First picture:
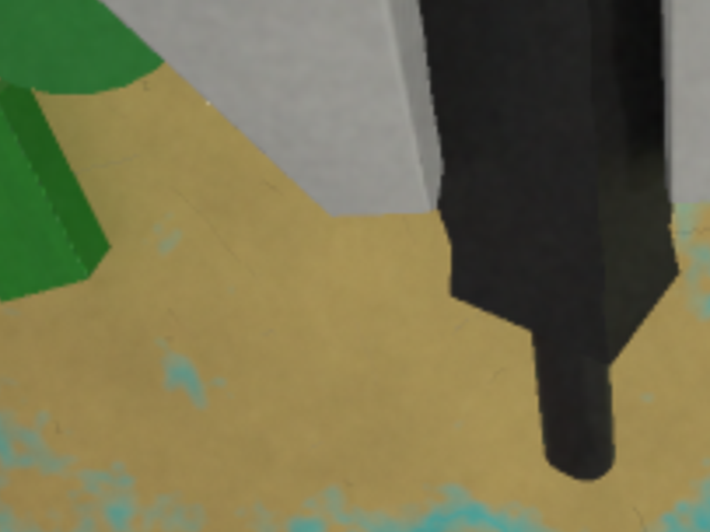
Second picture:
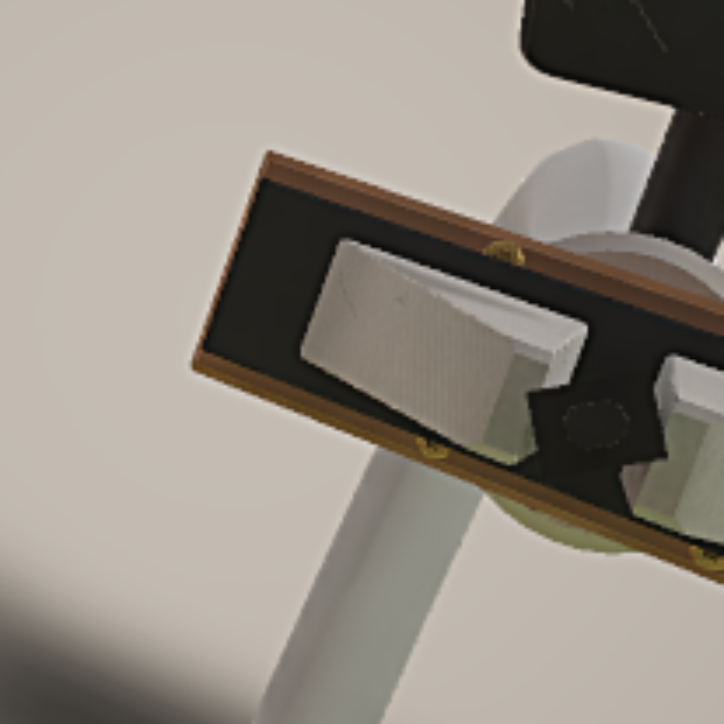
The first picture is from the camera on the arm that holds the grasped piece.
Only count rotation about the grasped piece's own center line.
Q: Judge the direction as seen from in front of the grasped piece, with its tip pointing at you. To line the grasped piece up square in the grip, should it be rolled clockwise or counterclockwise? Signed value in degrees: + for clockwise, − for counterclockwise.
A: 31
